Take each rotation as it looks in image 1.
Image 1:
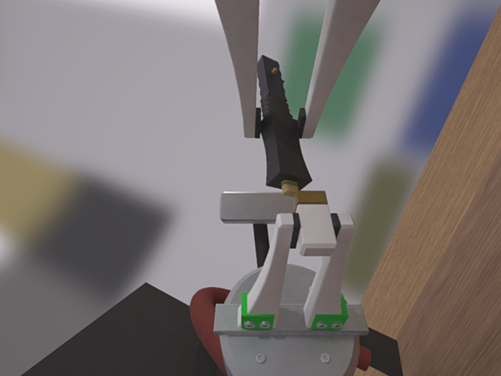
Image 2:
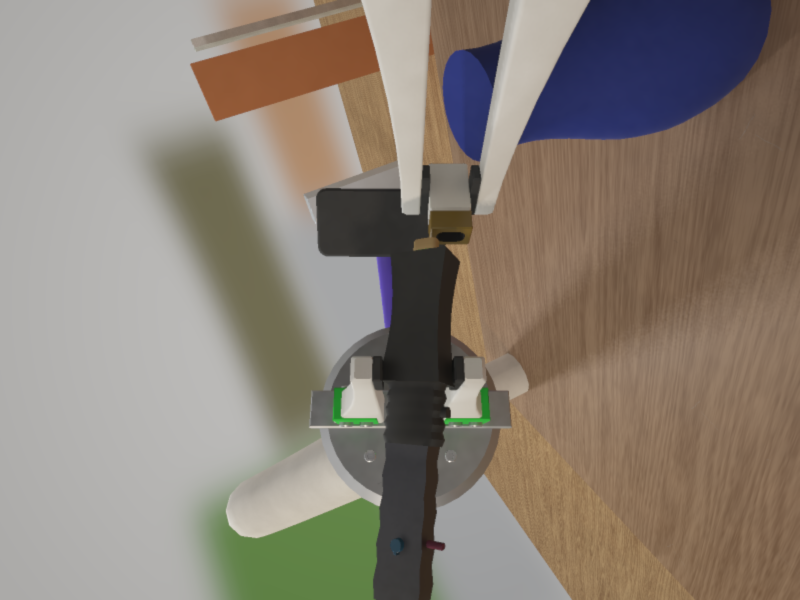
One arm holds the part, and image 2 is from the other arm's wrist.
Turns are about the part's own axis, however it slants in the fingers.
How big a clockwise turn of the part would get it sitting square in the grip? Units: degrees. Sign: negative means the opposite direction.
-28
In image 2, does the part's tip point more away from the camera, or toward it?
away
